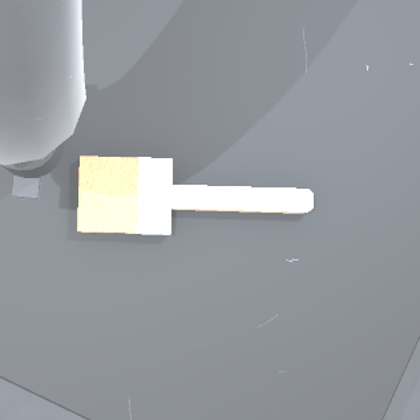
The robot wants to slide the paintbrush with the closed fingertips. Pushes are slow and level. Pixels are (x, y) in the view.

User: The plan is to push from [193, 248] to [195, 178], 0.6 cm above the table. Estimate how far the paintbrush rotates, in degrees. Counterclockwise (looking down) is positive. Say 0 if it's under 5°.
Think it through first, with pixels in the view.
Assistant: In the view, it goes mostly up.
The center of mass is at [166, 197].
The push's line passes right of the center of mass.
Pushing up, right of the center of mass, turns it counterclockwise.
Answer: 23
